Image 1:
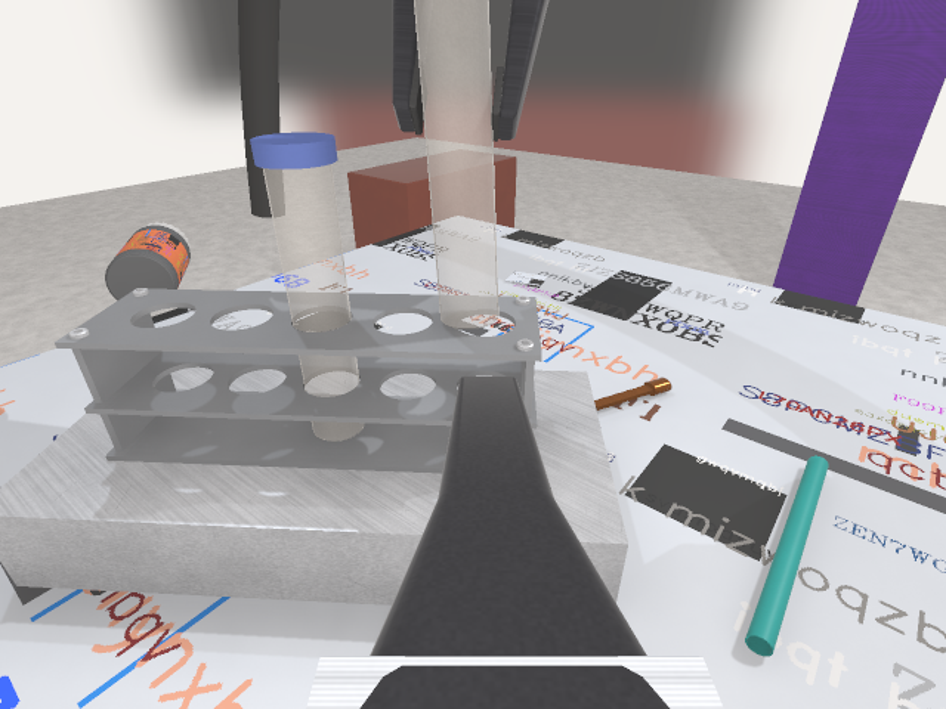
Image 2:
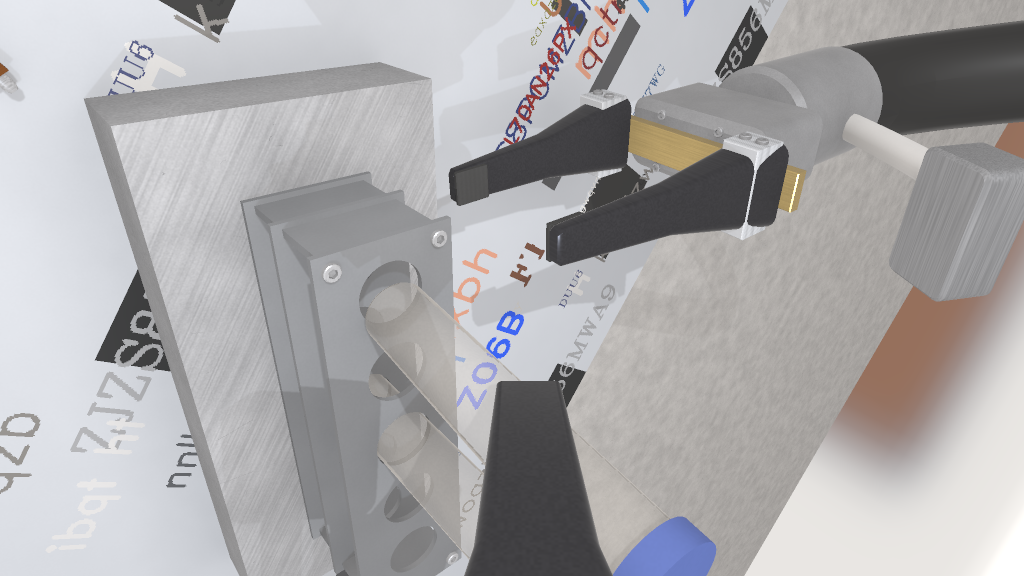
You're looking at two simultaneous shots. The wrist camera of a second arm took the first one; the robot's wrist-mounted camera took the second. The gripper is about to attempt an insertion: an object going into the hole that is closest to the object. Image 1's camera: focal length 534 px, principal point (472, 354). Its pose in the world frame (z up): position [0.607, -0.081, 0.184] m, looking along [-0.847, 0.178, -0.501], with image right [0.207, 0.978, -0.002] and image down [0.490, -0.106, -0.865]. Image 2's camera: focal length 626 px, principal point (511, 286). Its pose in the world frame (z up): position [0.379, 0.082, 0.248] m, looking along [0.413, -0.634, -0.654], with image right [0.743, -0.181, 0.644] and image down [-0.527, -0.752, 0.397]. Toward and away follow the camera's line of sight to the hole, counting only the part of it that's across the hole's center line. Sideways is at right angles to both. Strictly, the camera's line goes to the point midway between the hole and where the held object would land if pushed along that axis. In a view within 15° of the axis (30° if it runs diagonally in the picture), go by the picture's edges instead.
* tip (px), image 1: (469, 318)
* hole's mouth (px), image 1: (485, 322)
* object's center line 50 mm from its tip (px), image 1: (461, 180)
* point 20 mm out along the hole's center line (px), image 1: (485, 272)
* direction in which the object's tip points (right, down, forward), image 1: [0.05, 0.89, 0.45]
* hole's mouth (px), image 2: (391, 293)
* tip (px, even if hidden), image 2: (395, 311)
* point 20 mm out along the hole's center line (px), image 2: (426, 321)
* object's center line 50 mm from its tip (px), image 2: (483, 401)
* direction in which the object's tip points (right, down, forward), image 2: [-0.60, -0.46, 0.66]
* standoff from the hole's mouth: 1.3 mm
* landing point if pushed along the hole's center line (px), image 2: (393, 309)
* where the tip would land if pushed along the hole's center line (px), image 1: (469, 322)
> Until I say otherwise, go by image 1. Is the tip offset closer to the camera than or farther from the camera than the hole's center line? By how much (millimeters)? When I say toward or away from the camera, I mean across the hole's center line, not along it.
farther, 0.3 mm
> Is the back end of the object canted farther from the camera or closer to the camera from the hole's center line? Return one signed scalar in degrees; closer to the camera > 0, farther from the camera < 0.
-3
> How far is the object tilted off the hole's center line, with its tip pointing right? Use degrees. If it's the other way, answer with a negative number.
3
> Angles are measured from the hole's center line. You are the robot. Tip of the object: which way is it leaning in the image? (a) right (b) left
a
